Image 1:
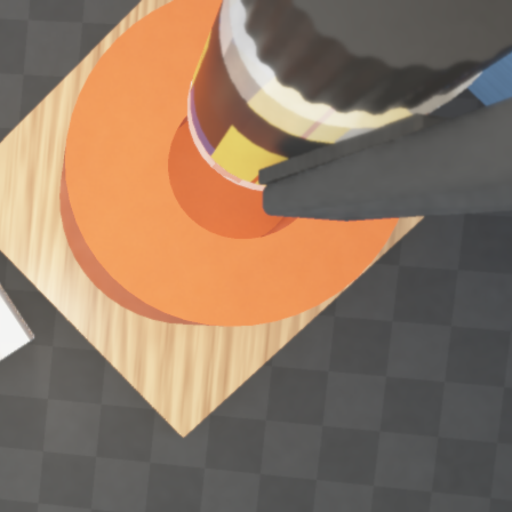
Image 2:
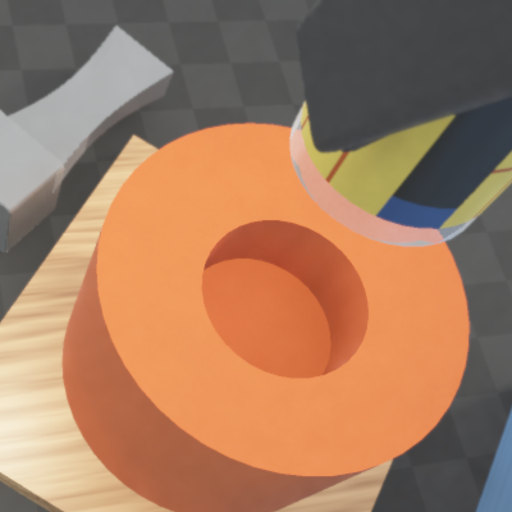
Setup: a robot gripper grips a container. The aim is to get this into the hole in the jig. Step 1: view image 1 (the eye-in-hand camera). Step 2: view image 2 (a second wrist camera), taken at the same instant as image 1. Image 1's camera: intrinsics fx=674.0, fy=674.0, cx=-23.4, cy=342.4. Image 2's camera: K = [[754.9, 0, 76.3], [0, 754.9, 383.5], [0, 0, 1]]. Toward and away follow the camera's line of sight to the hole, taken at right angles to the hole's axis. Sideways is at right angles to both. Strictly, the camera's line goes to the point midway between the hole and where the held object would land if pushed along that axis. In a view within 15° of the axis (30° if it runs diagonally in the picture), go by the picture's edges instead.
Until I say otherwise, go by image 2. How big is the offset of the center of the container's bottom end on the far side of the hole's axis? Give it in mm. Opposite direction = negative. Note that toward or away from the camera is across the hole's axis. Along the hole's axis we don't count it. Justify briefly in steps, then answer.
Image 2: leading end at (378, 173), hole at (286, 296)
Image 1: leading end at (275, 107), hole at (245, 163)
Let g be the gap along the axis, d the offset away from image 2's camera, and s the offset to the right in image 2
s ≈ -2.1 mm
In image 2 it looks 19.5 mm out along the axis: 0.59 g + 0.81 d + 0.01 s = 19.5
In image 1 it looks -3.9 mm across the axis (down is positive): -1.0 d + 0.08 s = -3.9
Solving: g = 28.0 mm, d = 3.7 mm
=> +3.7

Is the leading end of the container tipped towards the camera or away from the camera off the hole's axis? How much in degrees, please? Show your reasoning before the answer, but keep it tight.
Leading end at (378, 173)
10 mm back along its center line: (419, 117)
If it were straight, that would be at (422, 123)
The difference has a component of 2.9 px away from the camera
At about 6.15 px/mm, that's 2.9 / 6.15 = 0.5 mm
Its rear end leans asin(0.5 / 10) = 3° that way, so its leading end points towards the camera
=> Towards, 3°

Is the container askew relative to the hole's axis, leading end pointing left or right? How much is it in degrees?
Right, 4°
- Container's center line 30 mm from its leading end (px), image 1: (347, 19)
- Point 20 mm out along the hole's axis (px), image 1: (282, 134)
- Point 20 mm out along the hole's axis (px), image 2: (345, 232)
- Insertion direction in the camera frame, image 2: [-0.16, 0.34, 0.93]
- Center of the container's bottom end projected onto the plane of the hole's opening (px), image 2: (289, 273)
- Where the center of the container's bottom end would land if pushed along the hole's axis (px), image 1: (224, 152)
